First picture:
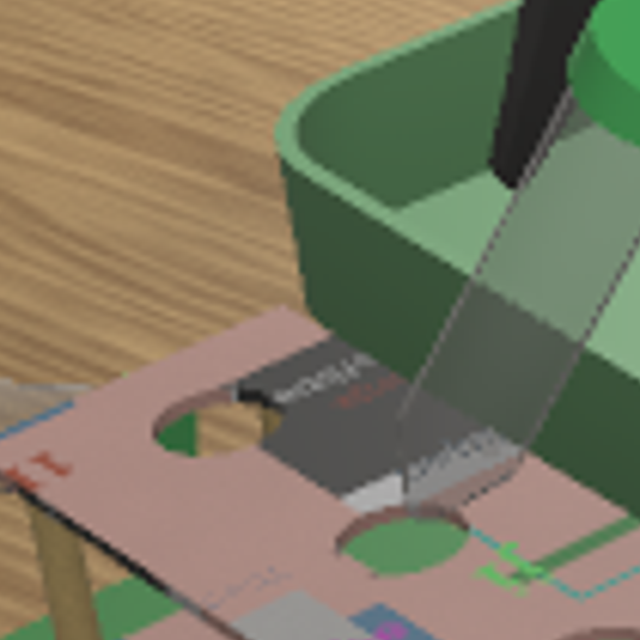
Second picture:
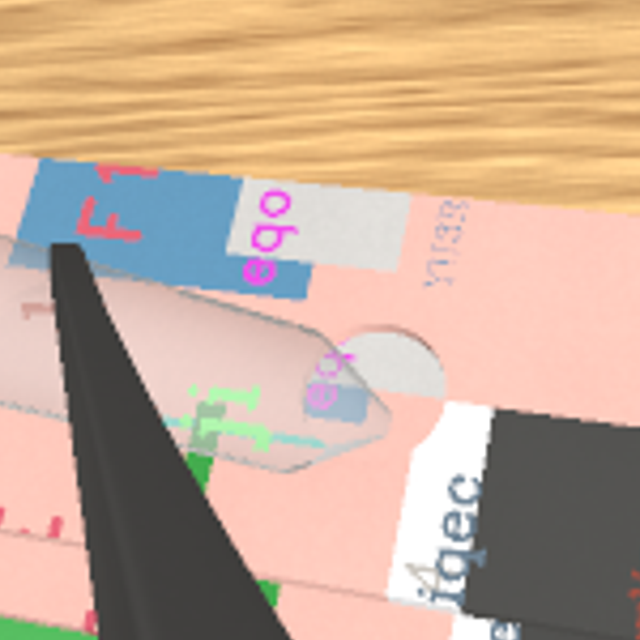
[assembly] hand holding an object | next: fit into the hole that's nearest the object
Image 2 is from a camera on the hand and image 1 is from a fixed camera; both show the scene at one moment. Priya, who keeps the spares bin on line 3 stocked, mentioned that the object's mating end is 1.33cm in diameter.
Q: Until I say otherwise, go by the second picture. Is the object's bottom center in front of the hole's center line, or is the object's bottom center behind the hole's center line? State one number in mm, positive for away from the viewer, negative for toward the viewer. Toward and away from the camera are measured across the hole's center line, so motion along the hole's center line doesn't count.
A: -3.6
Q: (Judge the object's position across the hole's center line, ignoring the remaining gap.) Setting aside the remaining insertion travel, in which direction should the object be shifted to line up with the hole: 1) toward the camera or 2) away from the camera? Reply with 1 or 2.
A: 2
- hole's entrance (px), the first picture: (401, 539)
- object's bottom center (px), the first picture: (420, 512)
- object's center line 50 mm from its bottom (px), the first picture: (593, 188)
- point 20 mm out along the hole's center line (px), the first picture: (372, 373)
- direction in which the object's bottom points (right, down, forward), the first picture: [-0.43, 0.64, 0.64]
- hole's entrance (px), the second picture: (373, 391)
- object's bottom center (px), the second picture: (378, 422)
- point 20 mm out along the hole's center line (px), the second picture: (331, 298)
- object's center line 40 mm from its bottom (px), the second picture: (58, 335)
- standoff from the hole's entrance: 1.0 mm
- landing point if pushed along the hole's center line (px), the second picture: (380, 426)
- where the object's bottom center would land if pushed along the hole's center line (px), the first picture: (421, 521)
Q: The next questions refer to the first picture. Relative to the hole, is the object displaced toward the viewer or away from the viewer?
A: Away from the viewer
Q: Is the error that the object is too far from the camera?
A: Yes
